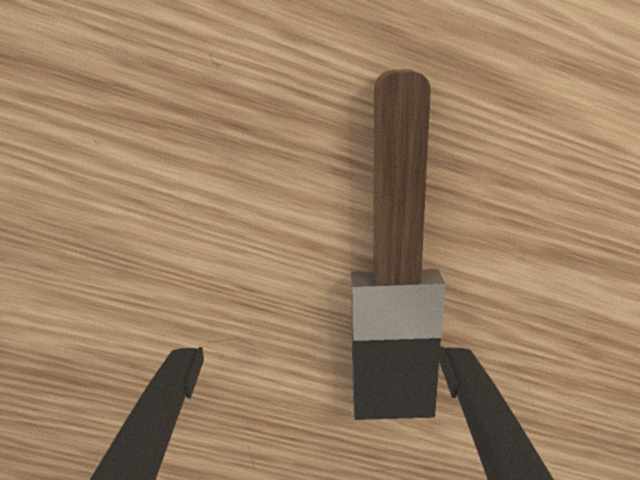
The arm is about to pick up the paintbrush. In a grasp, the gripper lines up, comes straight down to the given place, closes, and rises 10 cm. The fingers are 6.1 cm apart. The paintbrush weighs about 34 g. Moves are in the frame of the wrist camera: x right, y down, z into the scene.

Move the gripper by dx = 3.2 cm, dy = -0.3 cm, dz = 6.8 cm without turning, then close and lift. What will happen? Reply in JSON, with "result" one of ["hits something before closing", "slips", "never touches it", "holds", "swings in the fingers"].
{"result": "never touches it"}
